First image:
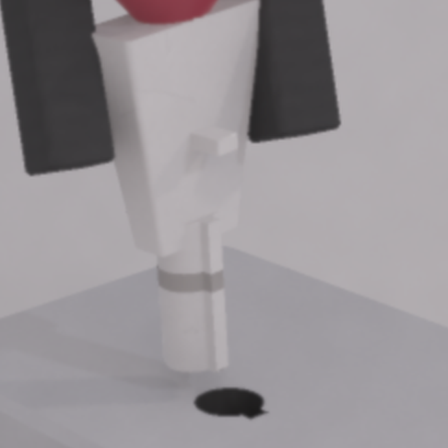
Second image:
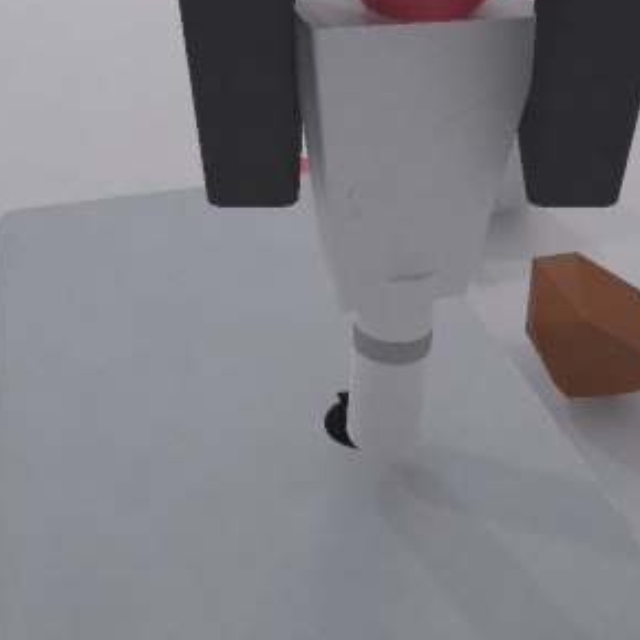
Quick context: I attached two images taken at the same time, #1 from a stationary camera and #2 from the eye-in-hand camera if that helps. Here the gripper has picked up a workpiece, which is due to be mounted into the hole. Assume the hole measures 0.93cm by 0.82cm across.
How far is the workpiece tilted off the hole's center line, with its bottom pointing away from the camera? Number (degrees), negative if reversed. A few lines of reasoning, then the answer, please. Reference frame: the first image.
If it were straight, the workpiece would be seen about 66° from end-on
It's seen about 65° from end-on
Its top leans 66 - 65 = 1° toward the camera, so its bottom points away from the camera
Final answer: 1

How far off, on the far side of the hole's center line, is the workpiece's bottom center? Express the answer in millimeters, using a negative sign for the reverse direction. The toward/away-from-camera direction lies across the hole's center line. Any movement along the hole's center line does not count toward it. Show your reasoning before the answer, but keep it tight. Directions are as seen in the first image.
The first image: bottom at x=194, y=359, hole at x=229, y=402
The second image: bottom at x=384, y=432, hole at x=364, y=422
Let g be the gap along the axis, d the offset away from the first image's camera, and s the offset to the right in the first image
s ≈ -3.9 mm
In the first image it looks 5.1 mm out along the axis: 0.91 g + 0.42 d = 5.1
In the second image it looks -0.9 mm out along the axis: 0.78 g - 0.58 d + 0.24 s = -0.9
Solving: g = 3.5 mm, d = 4.6 mm
Final answer: 4.6

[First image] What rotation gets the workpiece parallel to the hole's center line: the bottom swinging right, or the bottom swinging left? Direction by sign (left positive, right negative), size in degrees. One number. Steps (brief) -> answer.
Bottom at x=194, y=359
30 mm back along its center line: x=179, y=117
If it were straight, that would be at x=188, y=115
The difference has a component of 9.4 px left
At about 9.0 px/mm, that's 9.4 / 9.0 = 1.0 mm
Its top leans asin(1.0 / 30) = 2° that way, so its bottom points right
Final answer: 2

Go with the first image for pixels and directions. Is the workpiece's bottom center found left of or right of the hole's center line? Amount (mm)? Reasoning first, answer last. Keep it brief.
Bottom at x=194, y=359, hole at x=229, y=402
Gap along the axis ≈ 3.5 mm
Pushed straight in, it lands at x=195, y=386
Its miss has a component of 33.8 px left
Scale that way ≈ 8.59 px/mm
Offset = 33.8 / 8.59 = 3.9 mm
Final answer: Left, 3.9 mm
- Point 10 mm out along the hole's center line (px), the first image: x=227, y=322
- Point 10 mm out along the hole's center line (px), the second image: x=366, y=338
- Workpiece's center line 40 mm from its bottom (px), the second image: x=417, y=30
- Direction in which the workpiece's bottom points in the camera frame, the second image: [-0.06, 0.93, 0.37]
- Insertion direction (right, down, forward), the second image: [-0.02, 0.92, 0.38]
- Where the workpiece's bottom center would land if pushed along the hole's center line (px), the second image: x=383, y=461
